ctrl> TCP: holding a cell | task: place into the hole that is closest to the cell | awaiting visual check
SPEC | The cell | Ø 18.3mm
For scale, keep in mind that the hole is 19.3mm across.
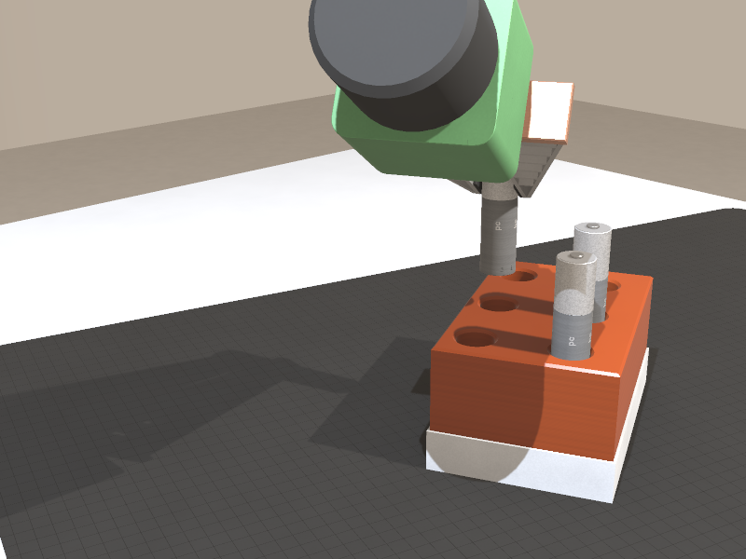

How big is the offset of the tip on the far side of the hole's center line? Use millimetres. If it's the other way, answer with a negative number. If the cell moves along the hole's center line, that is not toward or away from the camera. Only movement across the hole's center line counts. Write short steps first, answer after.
Tip at (497, 270), hole at (498, 303)
Gap along the axis ≈ 20.7 mm
Pushed straight in, it lands at (496, 307)
Its miss has a component of 4.2 px nearer to the camera
Scale that way ≈ 0.72 px/mm
Offset = 4.2 / 0.72 = 5.8 mm
Answer: -5.8
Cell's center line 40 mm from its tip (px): (499, 195)
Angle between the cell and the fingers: 63°
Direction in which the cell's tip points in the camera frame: [0.01, 0.95, 0.32]
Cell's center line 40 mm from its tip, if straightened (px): (500, 196)
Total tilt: 2°
